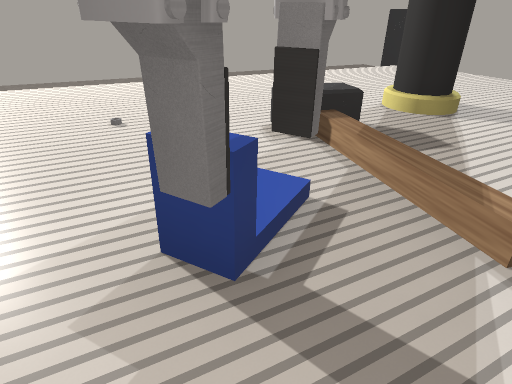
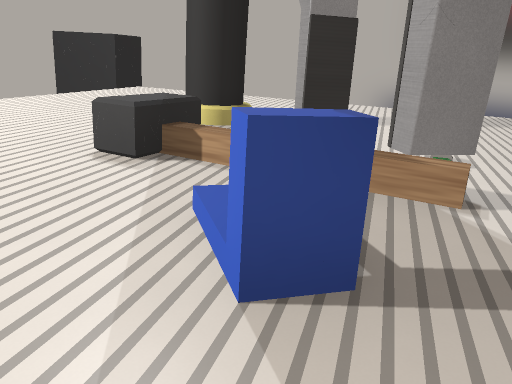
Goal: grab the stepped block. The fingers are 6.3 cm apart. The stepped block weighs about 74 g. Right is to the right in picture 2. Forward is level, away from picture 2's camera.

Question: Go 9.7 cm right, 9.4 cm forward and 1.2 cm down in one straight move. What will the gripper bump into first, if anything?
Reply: Nothing
